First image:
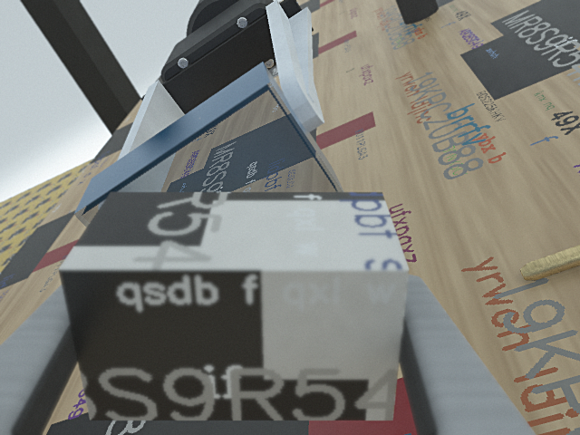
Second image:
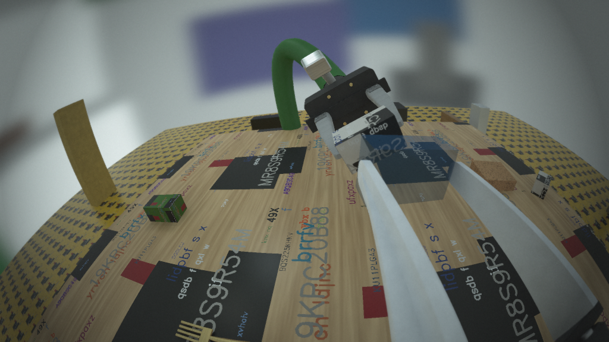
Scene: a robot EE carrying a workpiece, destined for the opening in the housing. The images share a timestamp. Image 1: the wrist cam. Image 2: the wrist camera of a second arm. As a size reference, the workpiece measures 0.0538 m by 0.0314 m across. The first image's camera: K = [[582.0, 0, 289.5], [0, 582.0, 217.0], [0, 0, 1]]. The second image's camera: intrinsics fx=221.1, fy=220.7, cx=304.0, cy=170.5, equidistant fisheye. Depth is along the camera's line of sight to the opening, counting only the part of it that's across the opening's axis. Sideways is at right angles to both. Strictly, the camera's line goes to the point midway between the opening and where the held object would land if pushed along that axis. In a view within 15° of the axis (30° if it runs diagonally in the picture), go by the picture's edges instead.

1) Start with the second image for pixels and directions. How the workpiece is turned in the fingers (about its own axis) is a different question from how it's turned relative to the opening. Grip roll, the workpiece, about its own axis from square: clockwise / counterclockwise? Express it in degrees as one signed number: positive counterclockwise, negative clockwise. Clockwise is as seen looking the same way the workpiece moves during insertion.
0
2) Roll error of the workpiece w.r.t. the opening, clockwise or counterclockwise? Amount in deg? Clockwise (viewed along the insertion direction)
33° clockwise
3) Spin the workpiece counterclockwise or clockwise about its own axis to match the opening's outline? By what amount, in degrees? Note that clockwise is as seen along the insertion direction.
33° counterclockwise
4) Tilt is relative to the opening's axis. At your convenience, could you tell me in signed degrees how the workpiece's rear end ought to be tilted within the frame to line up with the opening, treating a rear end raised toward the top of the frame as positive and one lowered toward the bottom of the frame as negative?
-6°
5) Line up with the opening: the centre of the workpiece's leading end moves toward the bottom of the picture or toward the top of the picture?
up
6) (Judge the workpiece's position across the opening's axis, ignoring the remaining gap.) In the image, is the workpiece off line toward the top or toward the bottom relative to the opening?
Toward the bottom
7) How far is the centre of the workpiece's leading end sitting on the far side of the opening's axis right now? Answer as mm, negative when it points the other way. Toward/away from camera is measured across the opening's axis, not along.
-4.3
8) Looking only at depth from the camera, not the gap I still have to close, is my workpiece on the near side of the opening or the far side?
It's on the near side.
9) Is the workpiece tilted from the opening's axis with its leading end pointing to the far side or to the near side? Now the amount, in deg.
2° to the near side
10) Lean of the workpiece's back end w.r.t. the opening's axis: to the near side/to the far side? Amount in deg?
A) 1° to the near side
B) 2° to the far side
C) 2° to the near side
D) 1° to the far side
B
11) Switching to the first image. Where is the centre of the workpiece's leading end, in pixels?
(248, 260)
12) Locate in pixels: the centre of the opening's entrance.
(213, 206)
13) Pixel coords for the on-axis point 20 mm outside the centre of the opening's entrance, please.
(213, 243)
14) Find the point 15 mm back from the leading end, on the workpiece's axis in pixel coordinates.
(243, 301)
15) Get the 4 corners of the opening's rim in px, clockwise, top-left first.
(82, 215), (268, 90), (340, 197), (167, 305)
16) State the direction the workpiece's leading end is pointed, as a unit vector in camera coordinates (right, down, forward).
[0.00, -0.45, 0.89]
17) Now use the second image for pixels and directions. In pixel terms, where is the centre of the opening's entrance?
(398, 161)
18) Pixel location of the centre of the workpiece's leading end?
(372, 146)
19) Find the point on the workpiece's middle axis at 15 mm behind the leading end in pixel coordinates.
(368, 138)
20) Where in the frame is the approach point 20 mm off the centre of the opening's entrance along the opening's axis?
(387, 149)
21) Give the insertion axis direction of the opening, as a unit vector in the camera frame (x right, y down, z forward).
[0.07, 0.47, -0.88]
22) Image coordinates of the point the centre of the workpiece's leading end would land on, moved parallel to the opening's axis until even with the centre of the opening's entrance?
(388, 163)
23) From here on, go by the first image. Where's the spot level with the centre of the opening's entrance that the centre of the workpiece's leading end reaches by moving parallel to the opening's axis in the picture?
(242, 196)
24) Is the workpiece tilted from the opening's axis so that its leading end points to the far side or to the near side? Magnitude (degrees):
0°
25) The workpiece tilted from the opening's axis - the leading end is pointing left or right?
right
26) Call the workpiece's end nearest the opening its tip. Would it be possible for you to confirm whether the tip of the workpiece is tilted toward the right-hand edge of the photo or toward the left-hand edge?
It is tilted toward the right-hand edge.
